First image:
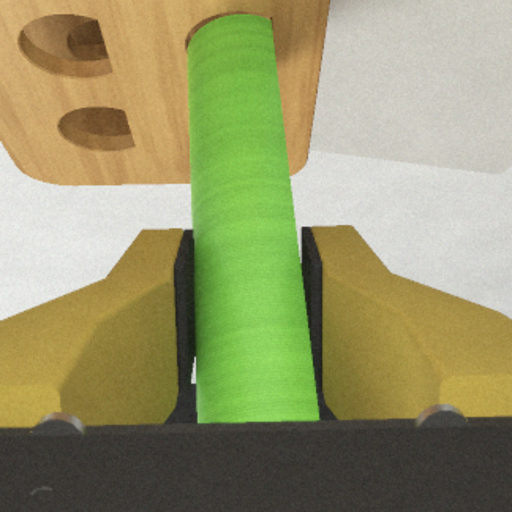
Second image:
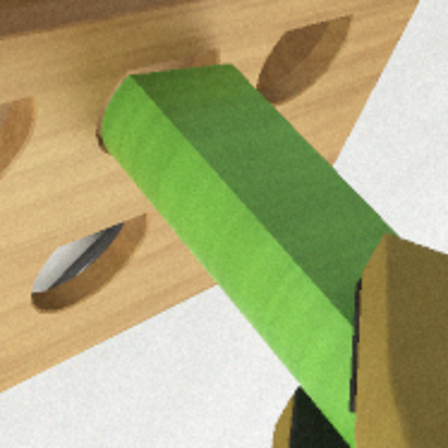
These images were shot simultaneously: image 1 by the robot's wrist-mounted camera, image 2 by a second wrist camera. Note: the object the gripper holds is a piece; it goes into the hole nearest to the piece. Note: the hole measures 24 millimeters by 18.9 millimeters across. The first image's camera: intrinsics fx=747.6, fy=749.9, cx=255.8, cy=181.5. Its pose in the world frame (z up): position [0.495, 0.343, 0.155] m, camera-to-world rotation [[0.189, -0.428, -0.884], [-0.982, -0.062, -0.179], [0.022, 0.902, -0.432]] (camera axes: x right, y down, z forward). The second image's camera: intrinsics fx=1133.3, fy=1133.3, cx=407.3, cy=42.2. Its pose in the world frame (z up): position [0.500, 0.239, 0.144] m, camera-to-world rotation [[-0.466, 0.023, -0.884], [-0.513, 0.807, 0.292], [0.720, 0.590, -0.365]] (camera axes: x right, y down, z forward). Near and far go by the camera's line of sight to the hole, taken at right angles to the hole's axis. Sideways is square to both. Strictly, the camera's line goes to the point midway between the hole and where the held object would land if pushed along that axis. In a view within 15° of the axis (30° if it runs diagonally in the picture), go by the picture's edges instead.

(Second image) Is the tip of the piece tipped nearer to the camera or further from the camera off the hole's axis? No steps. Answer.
further
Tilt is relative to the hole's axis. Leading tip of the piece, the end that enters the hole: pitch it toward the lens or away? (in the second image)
Toward the lens
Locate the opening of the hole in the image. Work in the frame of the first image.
(239, 46)
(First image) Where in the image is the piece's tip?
(240, 54)
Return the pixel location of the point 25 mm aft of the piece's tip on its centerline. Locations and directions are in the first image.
(247, 142)
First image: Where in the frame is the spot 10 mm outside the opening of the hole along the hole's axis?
(240, 84)
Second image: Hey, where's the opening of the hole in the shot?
(160, 95)
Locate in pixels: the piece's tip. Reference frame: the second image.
(169, 103)
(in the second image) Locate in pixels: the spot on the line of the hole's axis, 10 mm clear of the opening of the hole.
(202, 134)
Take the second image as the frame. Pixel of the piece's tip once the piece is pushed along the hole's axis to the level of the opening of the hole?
(160, 95)
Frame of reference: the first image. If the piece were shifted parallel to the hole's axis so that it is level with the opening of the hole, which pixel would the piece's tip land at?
(240, 46)
